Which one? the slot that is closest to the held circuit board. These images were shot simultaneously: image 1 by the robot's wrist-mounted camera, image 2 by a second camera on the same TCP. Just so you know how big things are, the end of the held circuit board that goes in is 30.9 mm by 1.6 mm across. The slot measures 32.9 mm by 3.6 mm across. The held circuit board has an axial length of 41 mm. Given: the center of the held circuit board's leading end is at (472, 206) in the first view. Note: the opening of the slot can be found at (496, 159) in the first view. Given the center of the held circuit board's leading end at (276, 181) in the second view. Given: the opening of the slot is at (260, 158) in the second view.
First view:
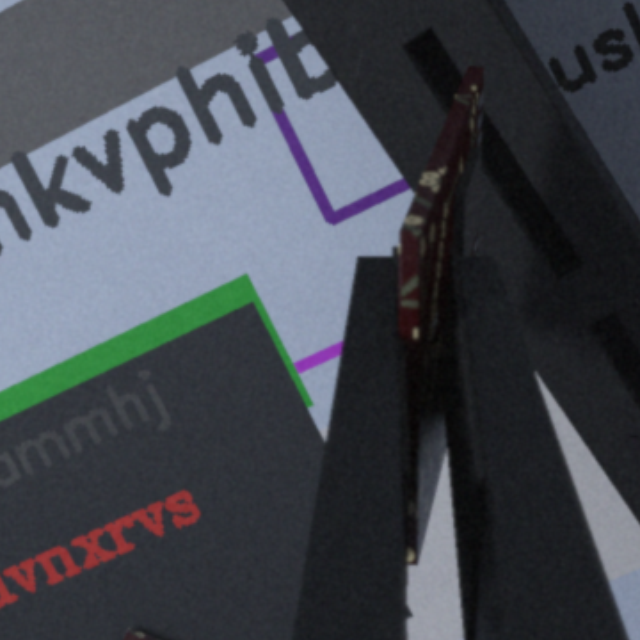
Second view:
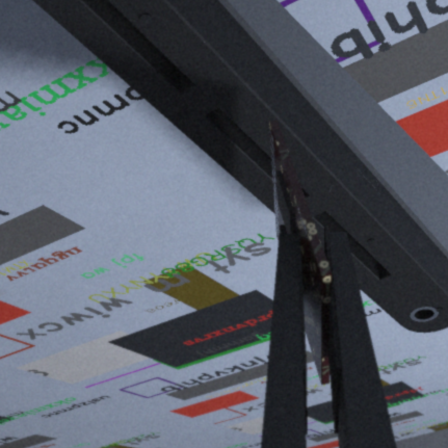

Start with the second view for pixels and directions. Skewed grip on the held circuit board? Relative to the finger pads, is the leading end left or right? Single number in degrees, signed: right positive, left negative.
-11

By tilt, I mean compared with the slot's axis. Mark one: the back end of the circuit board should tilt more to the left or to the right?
left

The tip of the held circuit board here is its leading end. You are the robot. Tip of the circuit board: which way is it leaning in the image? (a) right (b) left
b

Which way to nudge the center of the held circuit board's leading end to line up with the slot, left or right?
Left

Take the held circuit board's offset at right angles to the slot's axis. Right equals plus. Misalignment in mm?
3.4 mm

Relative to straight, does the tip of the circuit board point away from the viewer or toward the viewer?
away

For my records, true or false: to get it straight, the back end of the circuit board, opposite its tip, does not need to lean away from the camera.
False

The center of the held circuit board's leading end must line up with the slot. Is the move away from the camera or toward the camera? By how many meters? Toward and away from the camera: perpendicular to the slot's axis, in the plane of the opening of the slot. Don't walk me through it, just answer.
0.0028 m away

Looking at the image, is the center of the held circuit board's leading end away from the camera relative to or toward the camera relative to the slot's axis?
Toward

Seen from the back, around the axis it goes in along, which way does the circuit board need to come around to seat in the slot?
Counterclockwise
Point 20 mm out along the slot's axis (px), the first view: (516, 212)
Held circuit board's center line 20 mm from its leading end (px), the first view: (445, 291)
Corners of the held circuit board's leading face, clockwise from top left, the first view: (468, 65), (484, 65), (475, 333), (461, 332)
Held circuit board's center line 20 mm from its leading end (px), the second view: (298, 249)
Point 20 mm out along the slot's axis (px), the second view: (261, 230)
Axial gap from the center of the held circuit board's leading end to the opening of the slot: 0.0094 m
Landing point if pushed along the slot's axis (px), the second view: (275, 149)
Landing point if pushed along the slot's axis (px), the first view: (465, 182)

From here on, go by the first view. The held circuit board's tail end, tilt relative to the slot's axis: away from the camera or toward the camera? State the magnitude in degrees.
3° away
